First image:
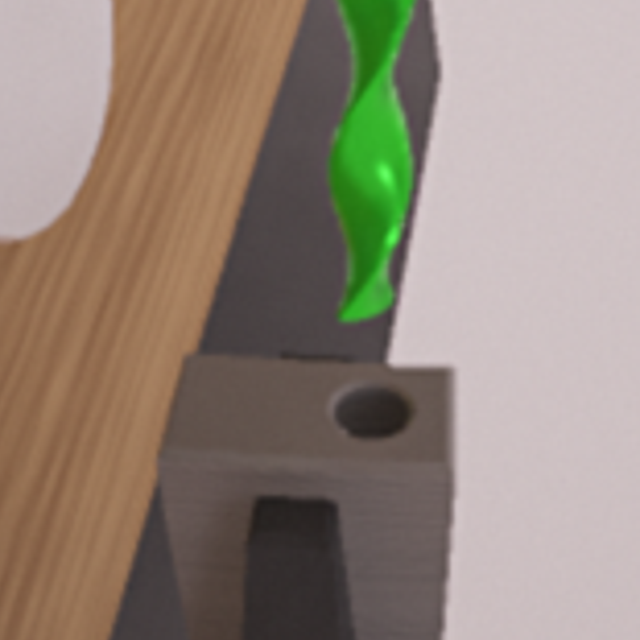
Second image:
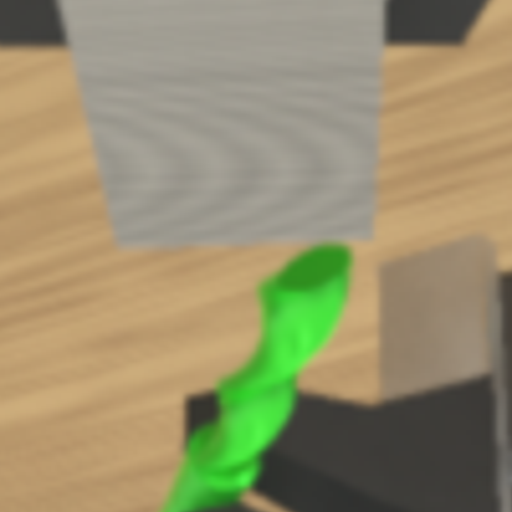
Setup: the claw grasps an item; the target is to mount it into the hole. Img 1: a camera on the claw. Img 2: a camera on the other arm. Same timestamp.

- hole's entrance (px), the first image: (372, 409)
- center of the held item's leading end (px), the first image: (365, 306)
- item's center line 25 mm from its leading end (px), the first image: (372, 54)
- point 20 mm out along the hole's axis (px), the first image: (372, 268)
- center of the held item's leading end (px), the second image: (315, 267)
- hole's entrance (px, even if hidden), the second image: (241, 140)
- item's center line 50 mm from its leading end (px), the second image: (207, 489)
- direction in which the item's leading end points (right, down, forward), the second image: [0.22, -0.56, -0.80]
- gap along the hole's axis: 19.3 mm
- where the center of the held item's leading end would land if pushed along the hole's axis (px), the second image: (312, 132)
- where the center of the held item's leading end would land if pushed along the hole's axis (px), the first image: (365, 442)
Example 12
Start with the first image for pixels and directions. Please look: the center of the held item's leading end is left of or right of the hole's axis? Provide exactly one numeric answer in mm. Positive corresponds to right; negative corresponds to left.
-0.7
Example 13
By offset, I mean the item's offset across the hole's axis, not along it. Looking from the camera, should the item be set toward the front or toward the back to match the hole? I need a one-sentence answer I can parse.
It should be set toward the back.
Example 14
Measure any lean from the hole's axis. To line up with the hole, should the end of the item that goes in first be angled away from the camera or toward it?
away
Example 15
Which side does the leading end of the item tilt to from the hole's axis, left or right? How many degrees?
left, 1°
